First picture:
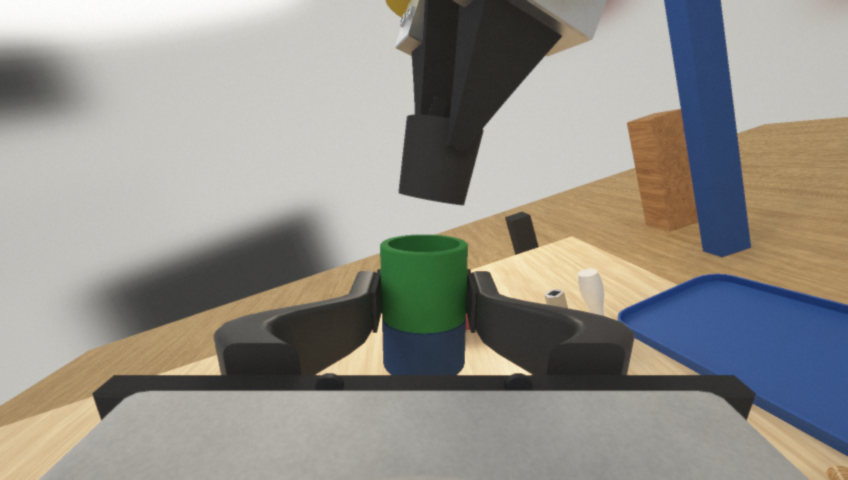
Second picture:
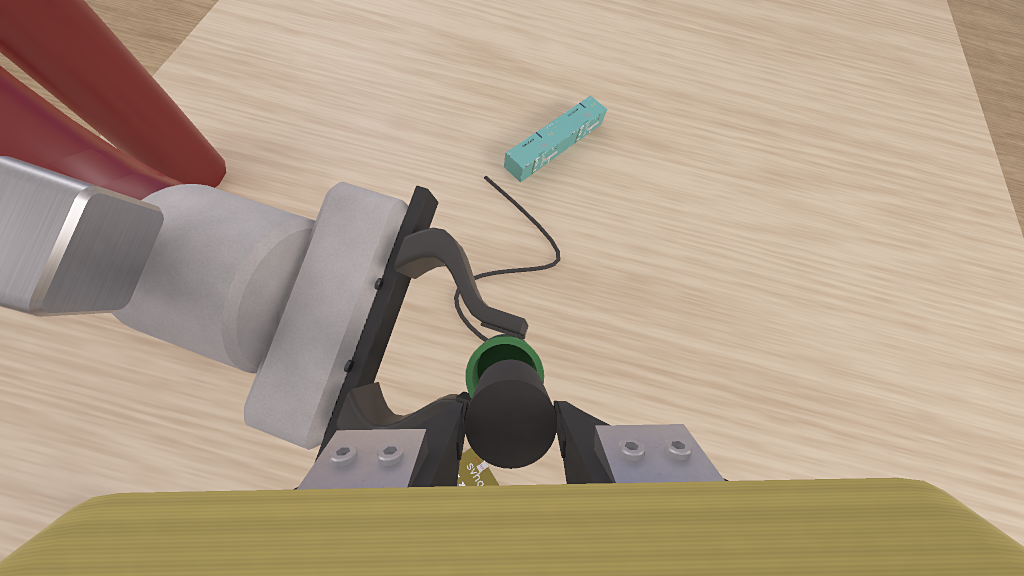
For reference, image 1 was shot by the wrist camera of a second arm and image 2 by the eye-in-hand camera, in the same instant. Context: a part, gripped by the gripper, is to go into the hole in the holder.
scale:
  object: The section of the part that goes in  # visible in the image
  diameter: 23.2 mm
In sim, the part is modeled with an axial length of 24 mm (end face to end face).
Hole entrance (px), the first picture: (424, 243)
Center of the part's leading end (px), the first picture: (431, 199)
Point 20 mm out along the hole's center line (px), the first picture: (424, 180)
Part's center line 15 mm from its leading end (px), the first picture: (439, 152)
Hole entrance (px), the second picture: (504, 376)
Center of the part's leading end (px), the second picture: (510, 392)
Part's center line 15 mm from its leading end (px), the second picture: (510, 411)
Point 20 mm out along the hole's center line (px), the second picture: (504, 385)
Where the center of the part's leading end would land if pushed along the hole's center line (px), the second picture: (510, 385)
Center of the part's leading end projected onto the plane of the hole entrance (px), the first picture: (431, 241)
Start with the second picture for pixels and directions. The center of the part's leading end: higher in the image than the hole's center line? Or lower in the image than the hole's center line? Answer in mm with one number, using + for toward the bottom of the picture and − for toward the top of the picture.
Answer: +3.1
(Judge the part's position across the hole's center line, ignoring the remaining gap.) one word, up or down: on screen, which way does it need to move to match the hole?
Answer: up
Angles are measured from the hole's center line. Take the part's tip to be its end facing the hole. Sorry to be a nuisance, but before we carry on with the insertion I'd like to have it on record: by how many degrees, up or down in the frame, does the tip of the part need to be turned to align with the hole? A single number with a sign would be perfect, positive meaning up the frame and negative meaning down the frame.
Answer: -11°
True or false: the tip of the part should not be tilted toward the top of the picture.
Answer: True
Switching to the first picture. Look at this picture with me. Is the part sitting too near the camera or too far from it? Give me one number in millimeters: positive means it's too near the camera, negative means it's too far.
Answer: -2.8 mm
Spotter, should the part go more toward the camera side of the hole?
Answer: Yes
